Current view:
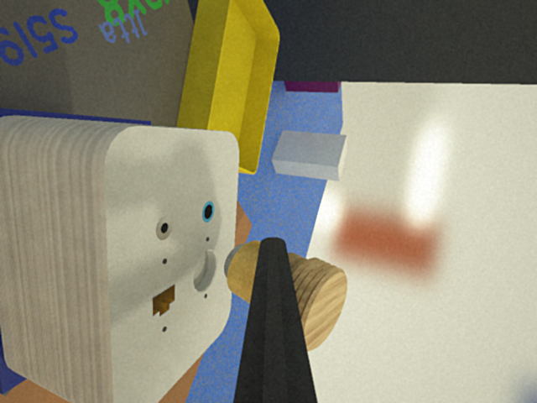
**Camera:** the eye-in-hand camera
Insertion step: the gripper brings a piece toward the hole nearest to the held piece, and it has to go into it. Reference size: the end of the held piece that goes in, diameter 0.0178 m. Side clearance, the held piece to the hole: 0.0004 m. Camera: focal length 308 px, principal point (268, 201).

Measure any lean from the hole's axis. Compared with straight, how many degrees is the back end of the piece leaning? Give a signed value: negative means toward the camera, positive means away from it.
-14°

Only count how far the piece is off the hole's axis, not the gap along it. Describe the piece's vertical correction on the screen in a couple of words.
Move it down

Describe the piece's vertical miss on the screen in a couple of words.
Too far up

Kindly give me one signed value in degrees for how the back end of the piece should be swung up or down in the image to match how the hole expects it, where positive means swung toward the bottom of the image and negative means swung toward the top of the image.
-12°
